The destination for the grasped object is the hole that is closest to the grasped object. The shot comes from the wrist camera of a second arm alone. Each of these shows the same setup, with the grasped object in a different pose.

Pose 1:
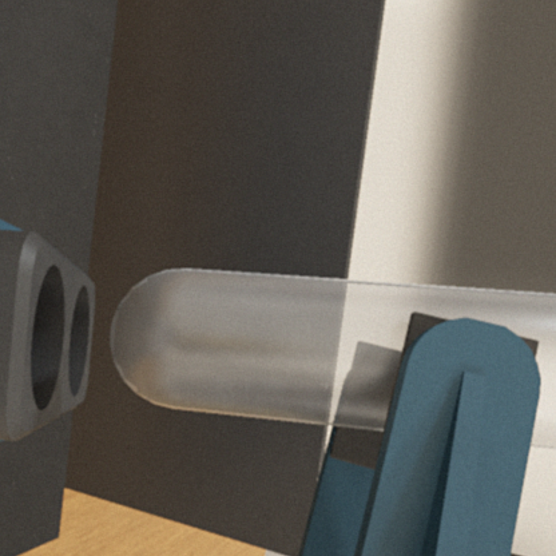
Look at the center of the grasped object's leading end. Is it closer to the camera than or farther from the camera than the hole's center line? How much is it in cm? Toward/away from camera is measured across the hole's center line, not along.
0.03 cm farther
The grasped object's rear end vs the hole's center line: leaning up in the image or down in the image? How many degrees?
0 degrees
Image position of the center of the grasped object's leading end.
(112, 332)
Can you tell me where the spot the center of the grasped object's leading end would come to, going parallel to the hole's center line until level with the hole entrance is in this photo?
(50, 327)
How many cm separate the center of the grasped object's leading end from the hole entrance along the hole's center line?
1.18 cm

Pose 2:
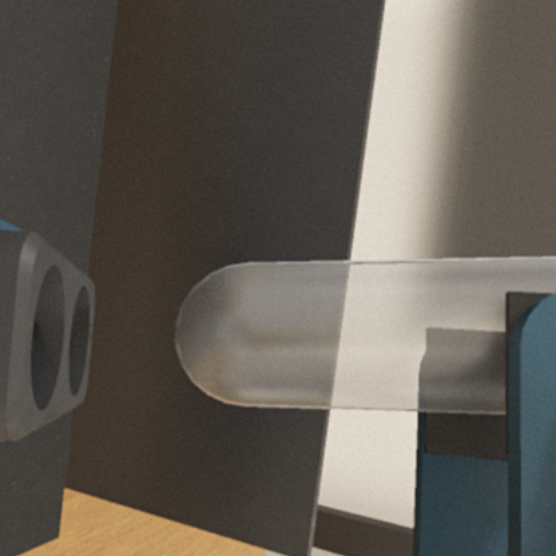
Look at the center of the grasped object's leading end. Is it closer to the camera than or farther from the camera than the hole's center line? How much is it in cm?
0.08 cm farther
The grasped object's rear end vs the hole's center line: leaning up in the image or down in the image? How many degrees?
5 degrees up
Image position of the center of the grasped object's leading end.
(176, 334)
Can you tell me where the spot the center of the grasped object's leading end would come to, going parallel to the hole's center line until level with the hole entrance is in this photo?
(51, 323)
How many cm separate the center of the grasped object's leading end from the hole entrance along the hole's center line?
2.37 cm

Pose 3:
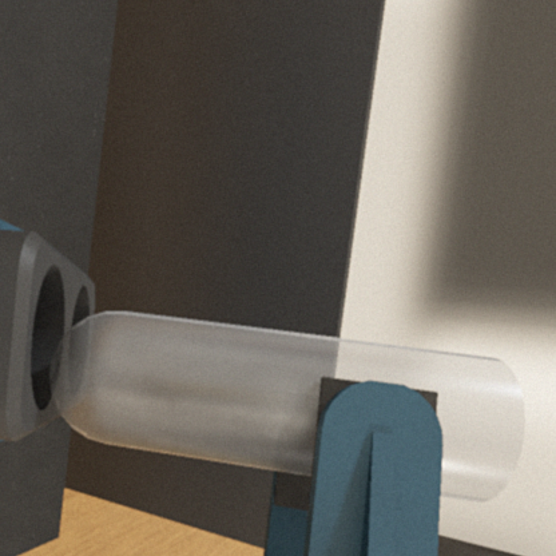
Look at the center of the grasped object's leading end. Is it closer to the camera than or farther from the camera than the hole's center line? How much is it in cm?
0.41 cm farther
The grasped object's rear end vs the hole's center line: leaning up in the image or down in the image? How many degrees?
2 degrees down
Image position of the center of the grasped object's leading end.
(52, 368)
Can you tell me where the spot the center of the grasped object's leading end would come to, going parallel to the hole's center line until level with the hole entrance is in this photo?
(51, 368)
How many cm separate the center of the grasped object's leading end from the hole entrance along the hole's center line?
0.03 cm

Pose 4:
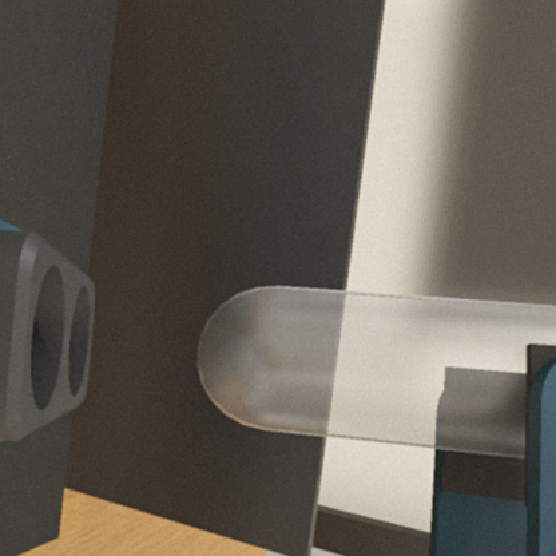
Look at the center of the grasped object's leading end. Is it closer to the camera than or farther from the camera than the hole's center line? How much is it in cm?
0.00 cm
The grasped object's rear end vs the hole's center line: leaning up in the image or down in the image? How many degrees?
0 degrees
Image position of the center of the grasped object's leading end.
(198, 351)
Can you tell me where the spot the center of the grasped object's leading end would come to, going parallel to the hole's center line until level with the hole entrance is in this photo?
(49, 338)
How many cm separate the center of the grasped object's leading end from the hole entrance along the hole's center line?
2.80 cm

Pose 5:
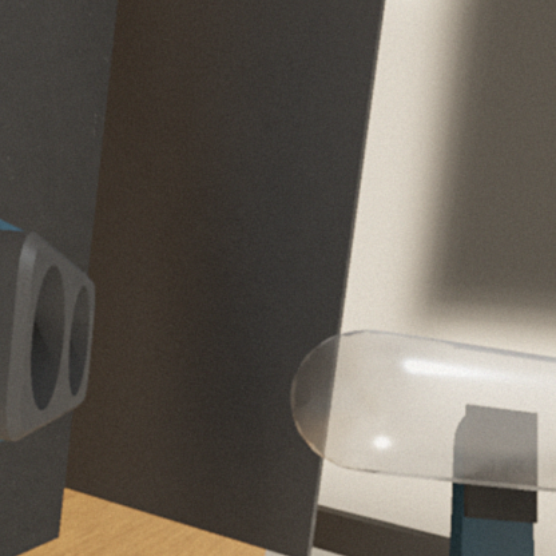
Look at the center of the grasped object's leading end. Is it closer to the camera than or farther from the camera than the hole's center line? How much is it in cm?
0.10 cm closer
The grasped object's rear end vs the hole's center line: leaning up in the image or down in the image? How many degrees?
2 degrees down
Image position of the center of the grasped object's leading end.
(303, 392)
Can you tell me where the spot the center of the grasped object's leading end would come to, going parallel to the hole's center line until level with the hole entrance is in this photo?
(45, 367)
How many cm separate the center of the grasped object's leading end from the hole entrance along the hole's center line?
4.65 cm

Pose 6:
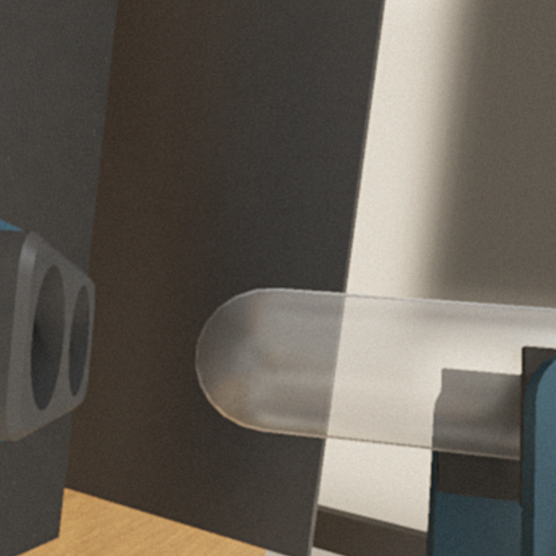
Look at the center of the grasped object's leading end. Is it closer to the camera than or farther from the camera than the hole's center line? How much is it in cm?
0.09 cm farther
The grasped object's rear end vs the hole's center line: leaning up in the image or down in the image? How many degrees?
0 degrees
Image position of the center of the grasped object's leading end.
(196, 353)
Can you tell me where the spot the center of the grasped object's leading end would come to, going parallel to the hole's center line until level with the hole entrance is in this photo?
(50, 339)
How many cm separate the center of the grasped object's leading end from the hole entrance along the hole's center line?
2.77 cm

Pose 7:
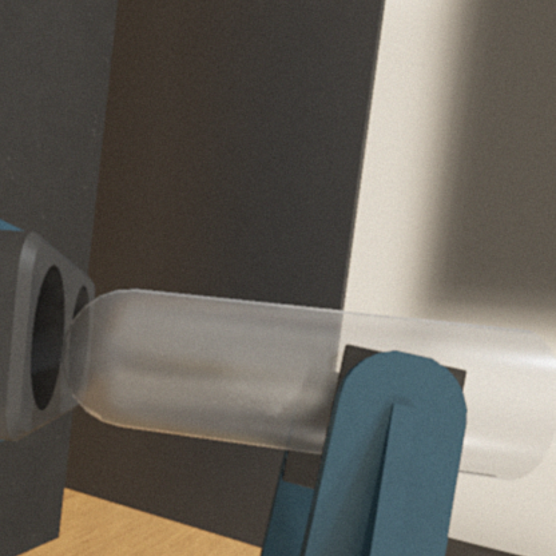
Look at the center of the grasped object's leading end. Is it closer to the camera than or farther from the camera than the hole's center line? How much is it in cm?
0.05 cm farther
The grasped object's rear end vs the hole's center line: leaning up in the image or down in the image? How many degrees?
2 degrees down
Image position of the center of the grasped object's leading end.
(64, 349)
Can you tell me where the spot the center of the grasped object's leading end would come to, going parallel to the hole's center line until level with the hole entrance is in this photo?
(49, 348)
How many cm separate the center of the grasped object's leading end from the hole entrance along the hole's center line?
0.29 cm
